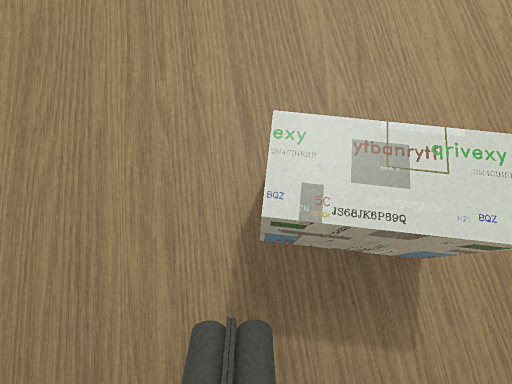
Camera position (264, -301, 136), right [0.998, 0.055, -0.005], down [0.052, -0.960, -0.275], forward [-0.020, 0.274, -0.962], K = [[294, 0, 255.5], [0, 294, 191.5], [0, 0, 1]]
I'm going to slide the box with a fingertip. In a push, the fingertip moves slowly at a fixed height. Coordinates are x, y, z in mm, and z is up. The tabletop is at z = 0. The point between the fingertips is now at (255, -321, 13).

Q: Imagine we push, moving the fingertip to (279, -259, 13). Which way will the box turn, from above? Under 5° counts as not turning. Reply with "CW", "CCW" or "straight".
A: CW
